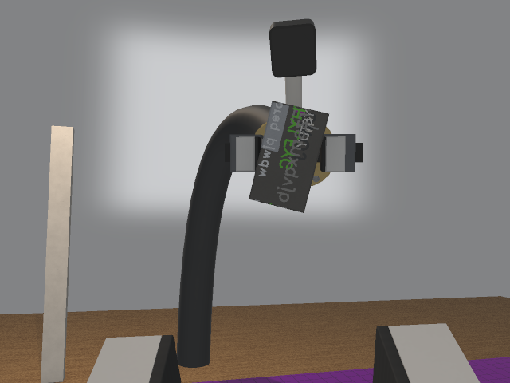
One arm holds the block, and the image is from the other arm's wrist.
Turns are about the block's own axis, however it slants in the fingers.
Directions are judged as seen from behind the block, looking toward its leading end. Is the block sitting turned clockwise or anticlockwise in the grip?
anticlockwise
